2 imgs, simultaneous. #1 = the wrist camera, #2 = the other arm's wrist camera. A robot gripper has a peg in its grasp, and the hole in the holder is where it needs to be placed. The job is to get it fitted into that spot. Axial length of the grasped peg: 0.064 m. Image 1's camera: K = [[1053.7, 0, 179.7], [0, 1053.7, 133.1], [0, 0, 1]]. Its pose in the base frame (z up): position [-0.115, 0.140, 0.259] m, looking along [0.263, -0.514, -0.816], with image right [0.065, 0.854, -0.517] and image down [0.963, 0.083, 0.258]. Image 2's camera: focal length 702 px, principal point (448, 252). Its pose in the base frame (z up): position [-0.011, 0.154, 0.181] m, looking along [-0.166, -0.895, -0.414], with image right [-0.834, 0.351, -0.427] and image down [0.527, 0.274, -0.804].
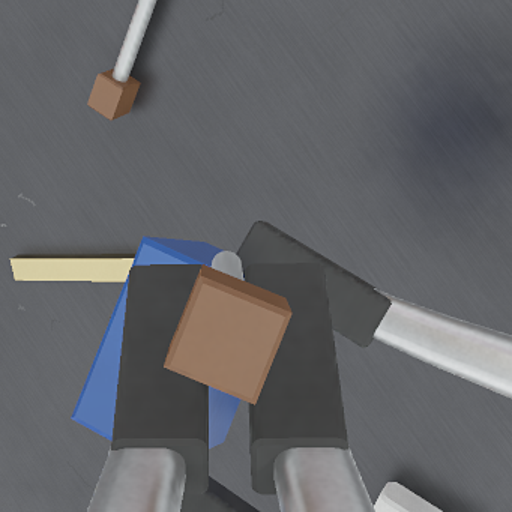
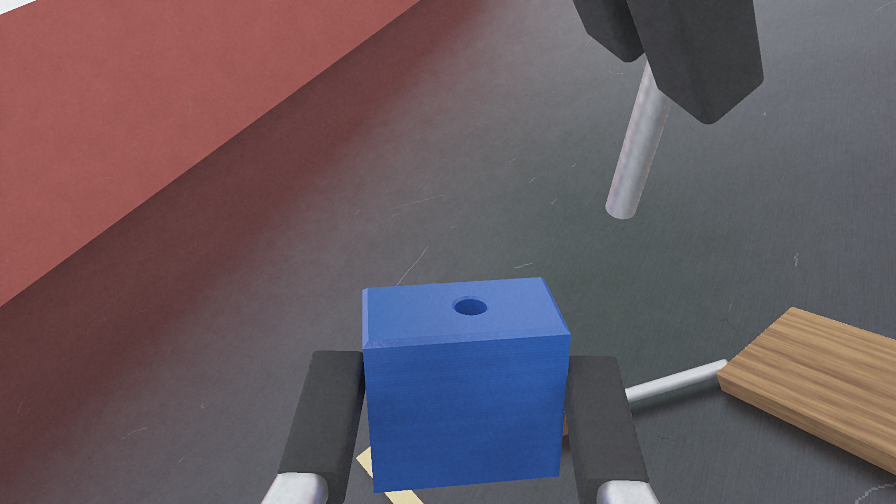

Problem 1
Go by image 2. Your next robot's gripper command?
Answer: Swing the peg's back end 6° to the left and 19° away from the viewer, pivoting on its tip. Shift the peg 23.4 mm to the left and 9.2 mm away from the viewer. Then slide it straight in.
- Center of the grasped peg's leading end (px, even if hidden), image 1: (226, 265)
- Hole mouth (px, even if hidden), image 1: (153, 341)
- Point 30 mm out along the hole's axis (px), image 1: (77, 352)
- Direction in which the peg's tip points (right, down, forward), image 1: [0.04, 0.02, 1.00]
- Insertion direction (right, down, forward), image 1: [0.36, 0.13, 0.92]
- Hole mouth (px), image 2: (470, 305)
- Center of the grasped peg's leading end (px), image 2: (619, 211)
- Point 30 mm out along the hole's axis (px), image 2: (471, 147)
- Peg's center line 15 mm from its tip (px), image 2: (644, 130)
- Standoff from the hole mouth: 23.8 mm
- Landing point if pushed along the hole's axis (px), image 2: (604, 342)
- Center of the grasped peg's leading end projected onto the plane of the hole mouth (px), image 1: (270, 267)
